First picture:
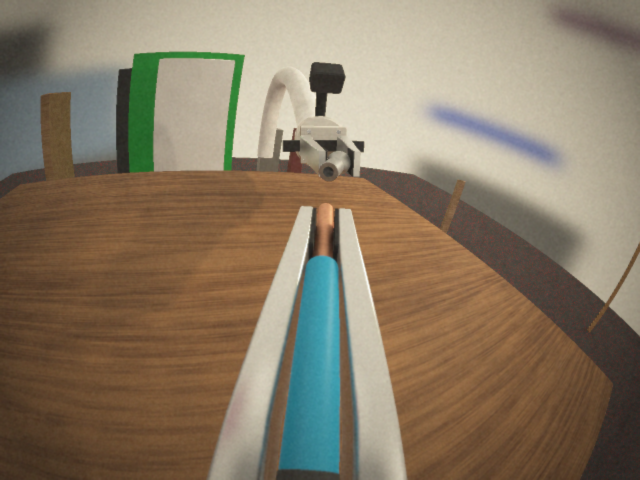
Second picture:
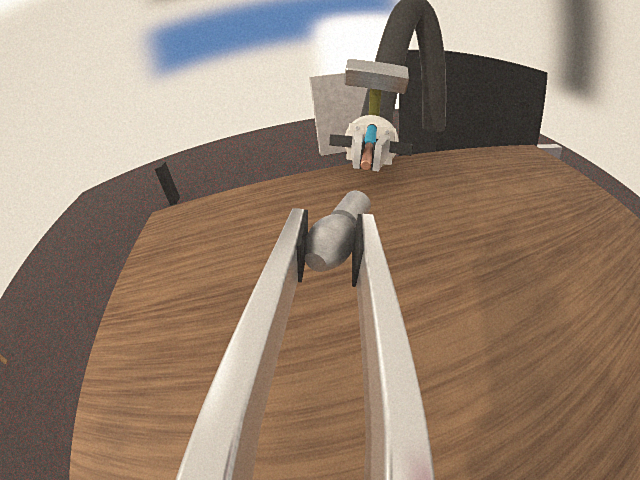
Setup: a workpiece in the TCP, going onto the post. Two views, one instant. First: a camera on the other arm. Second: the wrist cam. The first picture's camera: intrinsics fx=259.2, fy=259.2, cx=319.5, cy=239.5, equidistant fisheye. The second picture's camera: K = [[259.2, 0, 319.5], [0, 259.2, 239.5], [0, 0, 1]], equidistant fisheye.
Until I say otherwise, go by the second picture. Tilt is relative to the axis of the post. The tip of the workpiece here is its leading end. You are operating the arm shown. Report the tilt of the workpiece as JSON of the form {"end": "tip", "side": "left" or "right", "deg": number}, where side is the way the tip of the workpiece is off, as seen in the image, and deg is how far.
{"end": "tip", "side": "right", "deg": 13}
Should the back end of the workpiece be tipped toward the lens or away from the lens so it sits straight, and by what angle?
Toward the lens, 2°
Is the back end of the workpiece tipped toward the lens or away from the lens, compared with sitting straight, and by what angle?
Away from the lens, 2°
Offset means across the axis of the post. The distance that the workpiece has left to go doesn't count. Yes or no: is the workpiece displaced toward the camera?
Yes
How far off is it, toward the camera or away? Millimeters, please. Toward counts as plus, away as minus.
+3 mm
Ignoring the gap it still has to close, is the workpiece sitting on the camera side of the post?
Yes
